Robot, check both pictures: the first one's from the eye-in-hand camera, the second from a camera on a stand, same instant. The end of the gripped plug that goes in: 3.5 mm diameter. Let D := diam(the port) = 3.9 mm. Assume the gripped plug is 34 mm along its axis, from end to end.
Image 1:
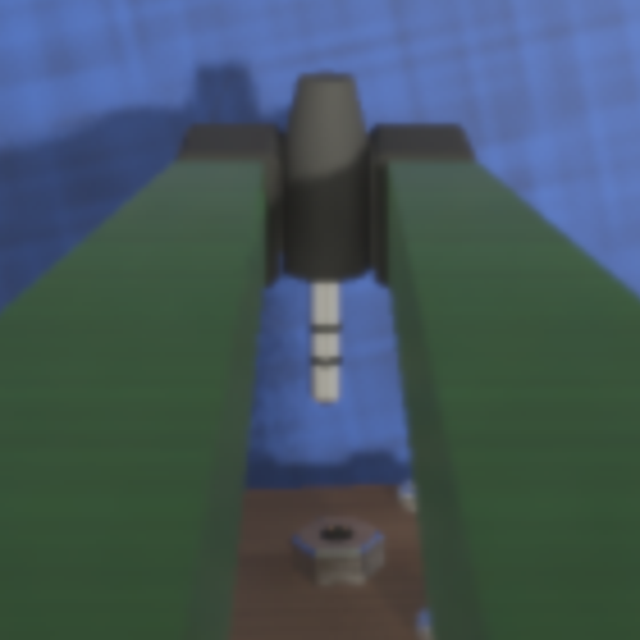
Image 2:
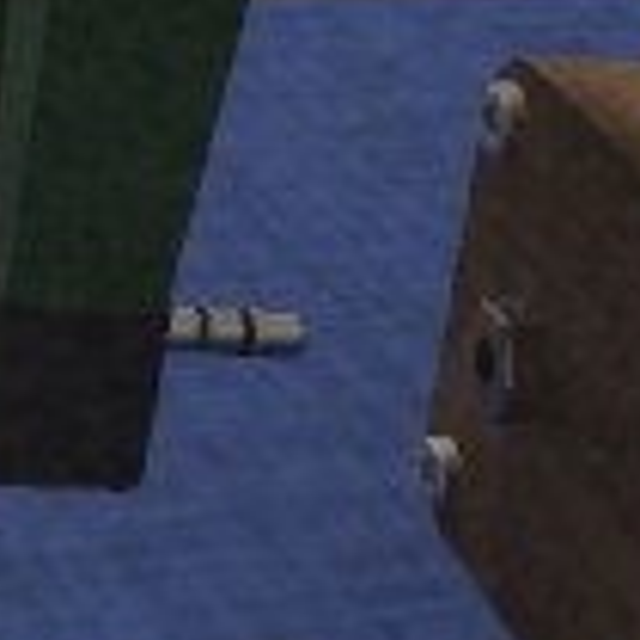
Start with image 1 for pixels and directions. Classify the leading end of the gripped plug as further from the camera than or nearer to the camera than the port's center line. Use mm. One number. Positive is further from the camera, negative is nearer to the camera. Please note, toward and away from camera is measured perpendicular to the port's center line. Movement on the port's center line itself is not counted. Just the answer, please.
-2.2

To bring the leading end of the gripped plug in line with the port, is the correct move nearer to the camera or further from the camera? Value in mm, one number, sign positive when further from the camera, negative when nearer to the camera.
2.2

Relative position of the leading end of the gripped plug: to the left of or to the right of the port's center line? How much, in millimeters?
0.6 mm left

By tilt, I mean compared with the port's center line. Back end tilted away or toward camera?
toward

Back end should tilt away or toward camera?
away
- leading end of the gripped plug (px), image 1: [325, 399]
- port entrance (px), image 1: [336, 534]
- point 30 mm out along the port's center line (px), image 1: [325, 262]
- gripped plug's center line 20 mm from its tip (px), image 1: [326, 213]
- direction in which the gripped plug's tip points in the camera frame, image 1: [0.00, 0.98, 0.19]
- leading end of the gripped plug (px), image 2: [299, 337]
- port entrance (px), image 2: [484, 359]
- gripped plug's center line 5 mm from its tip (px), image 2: [238, 333]
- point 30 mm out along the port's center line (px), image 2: [120, 359]
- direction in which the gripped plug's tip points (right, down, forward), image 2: [0.98, 0.07, 0.19]
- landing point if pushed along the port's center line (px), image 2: [491, 337]
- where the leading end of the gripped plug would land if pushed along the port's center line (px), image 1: [332, 543]
